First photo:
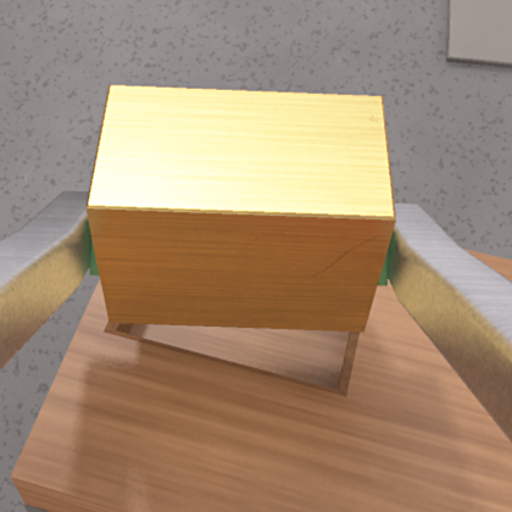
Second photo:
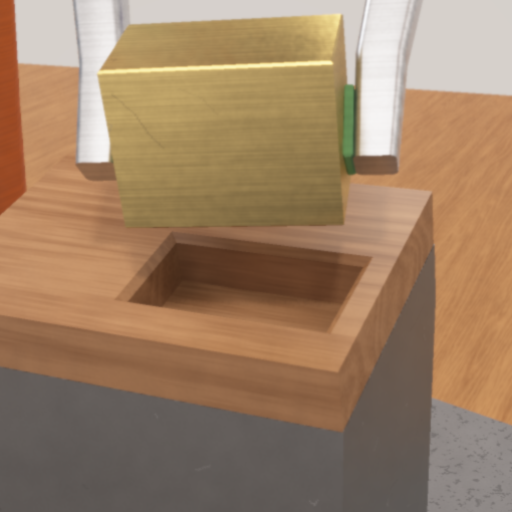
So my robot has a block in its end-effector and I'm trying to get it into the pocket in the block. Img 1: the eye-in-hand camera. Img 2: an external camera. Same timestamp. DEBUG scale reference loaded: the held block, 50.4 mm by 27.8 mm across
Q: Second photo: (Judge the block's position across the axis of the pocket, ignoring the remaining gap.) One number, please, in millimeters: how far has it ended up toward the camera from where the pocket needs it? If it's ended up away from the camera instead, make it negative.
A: -4 mm

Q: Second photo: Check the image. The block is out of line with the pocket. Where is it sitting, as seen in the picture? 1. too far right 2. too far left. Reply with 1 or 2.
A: 1

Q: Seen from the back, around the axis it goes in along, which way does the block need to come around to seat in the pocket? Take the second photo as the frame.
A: Clockwise

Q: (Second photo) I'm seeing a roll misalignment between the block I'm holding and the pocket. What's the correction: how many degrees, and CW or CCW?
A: 14° CW

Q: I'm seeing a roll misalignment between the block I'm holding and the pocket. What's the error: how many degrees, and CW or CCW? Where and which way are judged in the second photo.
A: 14° CCW
